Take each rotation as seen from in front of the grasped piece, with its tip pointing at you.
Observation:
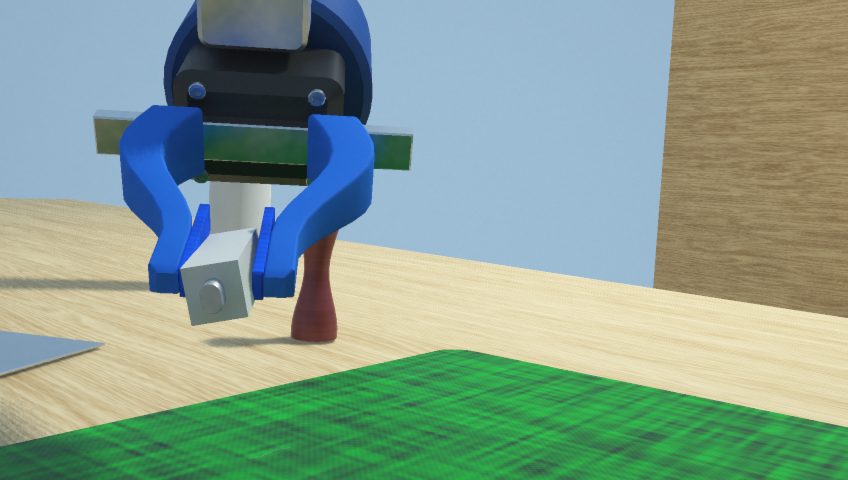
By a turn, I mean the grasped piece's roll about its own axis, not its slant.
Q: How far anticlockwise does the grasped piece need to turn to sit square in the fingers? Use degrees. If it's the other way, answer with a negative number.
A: -11.7
